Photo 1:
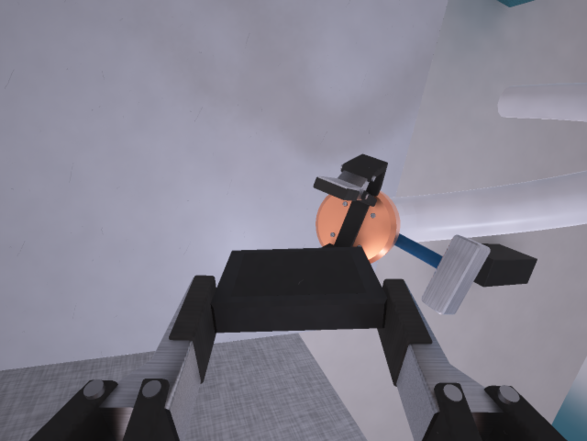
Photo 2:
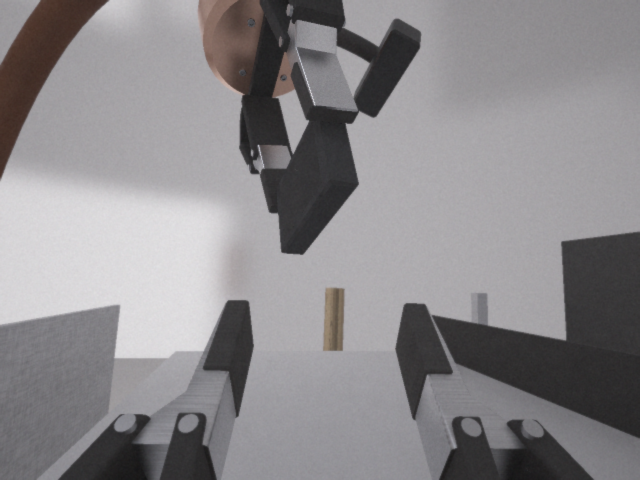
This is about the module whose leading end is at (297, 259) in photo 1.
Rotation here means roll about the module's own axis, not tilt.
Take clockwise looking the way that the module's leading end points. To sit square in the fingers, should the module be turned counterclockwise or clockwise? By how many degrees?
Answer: 3 deg clockwise

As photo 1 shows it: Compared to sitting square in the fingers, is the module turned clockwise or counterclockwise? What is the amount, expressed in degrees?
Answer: 3 deg counterclockwise

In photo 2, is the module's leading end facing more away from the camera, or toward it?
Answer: toward
